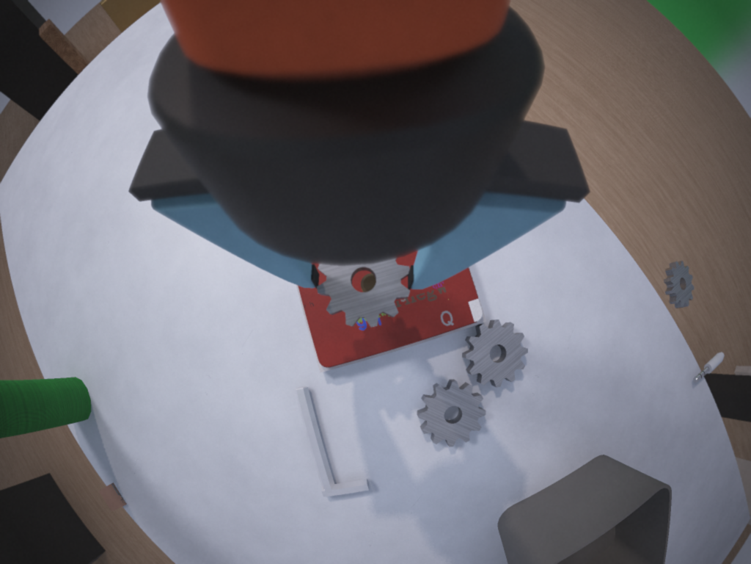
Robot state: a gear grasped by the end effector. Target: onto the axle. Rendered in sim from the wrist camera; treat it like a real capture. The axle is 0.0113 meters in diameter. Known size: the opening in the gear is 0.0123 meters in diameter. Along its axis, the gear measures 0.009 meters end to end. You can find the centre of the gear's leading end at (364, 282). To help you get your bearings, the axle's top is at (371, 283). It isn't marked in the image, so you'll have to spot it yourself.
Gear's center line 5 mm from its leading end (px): (363, 280)
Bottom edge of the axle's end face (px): (371, 292)
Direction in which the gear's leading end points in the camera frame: [-0.01, 0.15, 0.99]
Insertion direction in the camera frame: [0.00, 0.15, 0.99]
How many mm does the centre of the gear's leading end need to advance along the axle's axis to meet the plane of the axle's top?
Hard to tell from nearly end-on: roughly 0 to 11 mm. A side view would settle it.
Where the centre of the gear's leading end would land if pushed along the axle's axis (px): (364, 283)
